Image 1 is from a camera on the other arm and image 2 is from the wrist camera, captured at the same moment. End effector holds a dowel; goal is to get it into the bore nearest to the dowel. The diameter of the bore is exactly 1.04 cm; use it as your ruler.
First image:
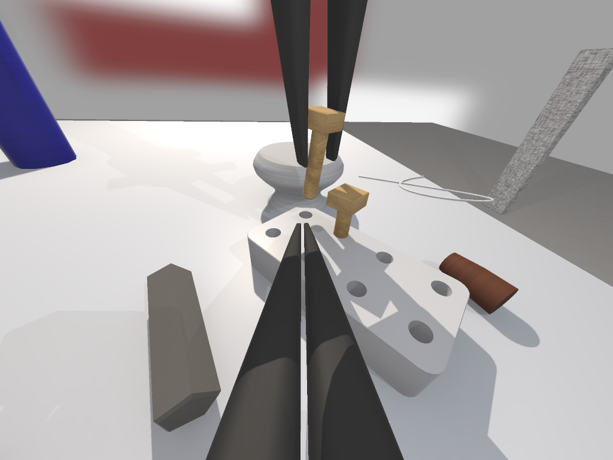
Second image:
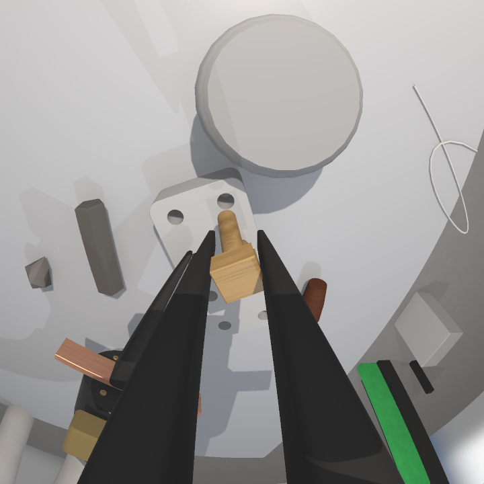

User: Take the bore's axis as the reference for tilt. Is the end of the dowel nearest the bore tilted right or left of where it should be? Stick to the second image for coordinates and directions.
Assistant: left
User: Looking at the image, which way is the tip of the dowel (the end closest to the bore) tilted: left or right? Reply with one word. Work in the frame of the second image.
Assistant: left
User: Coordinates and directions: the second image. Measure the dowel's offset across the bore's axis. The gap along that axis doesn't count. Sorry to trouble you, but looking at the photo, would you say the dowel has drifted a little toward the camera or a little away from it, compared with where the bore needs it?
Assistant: away
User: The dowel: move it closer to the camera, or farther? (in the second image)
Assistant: Closer
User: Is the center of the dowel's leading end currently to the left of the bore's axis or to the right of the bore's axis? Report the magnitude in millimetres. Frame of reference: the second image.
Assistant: 0 mm
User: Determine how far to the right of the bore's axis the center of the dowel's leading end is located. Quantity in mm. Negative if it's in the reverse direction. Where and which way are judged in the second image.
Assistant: 0
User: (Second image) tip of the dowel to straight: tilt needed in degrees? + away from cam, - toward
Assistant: +4°
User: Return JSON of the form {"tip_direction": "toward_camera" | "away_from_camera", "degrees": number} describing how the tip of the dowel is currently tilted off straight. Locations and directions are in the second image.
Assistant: {"tip_direction": "toward_camera", "degrees": 4}
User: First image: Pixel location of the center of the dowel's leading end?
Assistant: (309, 196)
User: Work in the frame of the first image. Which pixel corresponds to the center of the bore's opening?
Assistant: (305, 214)
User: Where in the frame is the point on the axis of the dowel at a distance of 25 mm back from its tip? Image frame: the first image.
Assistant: (315, 162)
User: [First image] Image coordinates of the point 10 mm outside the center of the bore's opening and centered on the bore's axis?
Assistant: (306, 203)
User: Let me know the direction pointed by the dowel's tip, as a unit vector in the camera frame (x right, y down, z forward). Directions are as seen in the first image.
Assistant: [-0.14, 0.78, 0.61]
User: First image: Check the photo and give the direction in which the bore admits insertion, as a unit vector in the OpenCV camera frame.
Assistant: [-0.06, 0.80, 0.60]
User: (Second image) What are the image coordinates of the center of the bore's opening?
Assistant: (225, 201)
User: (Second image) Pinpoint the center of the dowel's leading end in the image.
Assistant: (226, 217)
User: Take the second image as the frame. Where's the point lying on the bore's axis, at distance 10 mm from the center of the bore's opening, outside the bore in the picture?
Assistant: (226, 207)
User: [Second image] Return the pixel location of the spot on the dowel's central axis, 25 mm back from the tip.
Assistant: (231, 240)
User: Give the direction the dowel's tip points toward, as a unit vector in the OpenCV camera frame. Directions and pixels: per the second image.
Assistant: [-0.14, -0.51, 0.85]
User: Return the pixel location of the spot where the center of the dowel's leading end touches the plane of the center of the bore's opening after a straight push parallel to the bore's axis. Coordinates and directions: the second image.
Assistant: (225, 206)
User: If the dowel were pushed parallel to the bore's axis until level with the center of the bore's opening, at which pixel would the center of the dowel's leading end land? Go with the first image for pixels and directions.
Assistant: (307, 216)
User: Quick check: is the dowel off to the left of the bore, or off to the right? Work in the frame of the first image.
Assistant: It's off to the right.
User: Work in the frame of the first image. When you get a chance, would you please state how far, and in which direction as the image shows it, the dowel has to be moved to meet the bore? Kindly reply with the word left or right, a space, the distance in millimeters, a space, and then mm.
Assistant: left 2 mm
